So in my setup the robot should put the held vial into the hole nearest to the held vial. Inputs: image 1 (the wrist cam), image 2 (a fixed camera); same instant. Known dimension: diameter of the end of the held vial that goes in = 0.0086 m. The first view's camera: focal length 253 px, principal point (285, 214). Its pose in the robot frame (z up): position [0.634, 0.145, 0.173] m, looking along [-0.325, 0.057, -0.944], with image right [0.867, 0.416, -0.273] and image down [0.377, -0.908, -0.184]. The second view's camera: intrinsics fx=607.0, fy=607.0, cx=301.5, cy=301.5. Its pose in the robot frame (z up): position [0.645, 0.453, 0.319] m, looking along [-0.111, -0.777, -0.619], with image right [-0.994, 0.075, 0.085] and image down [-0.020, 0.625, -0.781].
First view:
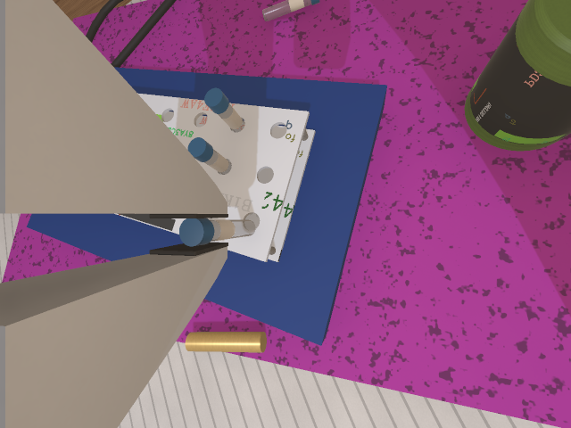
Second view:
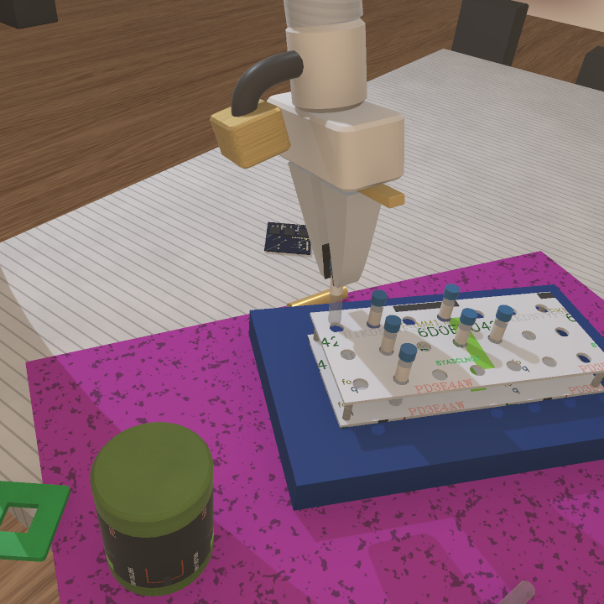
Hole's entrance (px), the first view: (251, 221)
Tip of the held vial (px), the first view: (248, 227)
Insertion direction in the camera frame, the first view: [0.27, 0.18, 0.94]
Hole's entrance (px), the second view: (336, 327)
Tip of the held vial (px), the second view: (334, 321)
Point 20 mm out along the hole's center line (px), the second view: (340, 305)
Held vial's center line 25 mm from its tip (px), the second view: (336, 290)
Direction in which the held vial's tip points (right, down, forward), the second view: [-0.02, 0.87, 0.50]
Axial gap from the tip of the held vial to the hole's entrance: 0.2 cm
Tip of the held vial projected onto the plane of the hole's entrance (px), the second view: (334, 324)
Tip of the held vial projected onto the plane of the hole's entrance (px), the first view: (250, 228)
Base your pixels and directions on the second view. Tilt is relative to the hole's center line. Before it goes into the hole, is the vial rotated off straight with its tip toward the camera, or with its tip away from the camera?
It's rotated with its tip toward the camera.
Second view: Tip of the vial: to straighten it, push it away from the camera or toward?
Away
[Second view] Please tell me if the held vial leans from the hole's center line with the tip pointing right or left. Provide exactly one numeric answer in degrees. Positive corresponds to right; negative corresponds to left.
5
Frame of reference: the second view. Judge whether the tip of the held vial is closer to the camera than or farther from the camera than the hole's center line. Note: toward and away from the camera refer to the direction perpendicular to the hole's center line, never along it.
Farther
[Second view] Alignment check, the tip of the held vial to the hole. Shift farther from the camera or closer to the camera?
Closer
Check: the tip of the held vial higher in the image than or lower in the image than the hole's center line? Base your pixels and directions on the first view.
Lower
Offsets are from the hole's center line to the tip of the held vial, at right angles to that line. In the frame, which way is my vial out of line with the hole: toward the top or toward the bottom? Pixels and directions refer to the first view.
bottom
